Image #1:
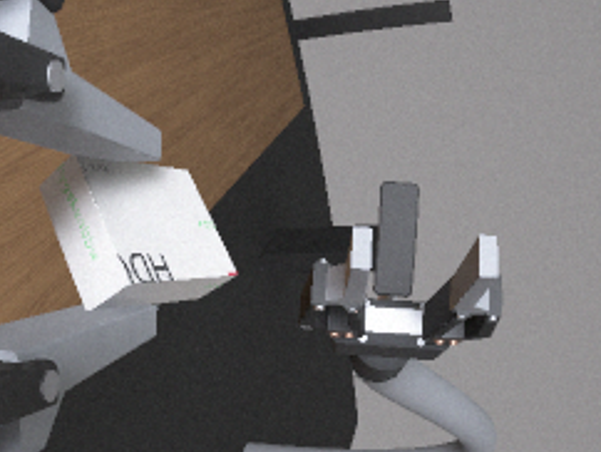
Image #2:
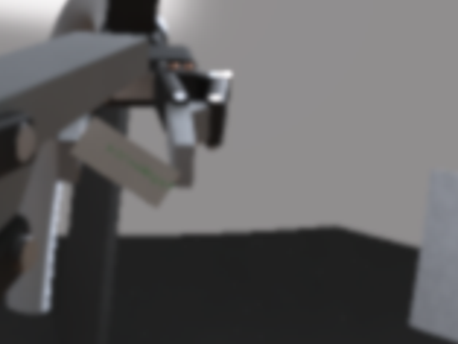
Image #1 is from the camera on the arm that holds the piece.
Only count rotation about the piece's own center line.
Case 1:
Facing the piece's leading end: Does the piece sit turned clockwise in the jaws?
Yes

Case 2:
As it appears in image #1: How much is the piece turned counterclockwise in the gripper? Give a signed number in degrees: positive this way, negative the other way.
31

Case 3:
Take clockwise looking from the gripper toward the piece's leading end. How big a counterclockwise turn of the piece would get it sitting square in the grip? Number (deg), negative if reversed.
-31

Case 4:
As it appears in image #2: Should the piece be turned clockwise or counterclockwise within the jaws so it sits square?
Counterclockwise
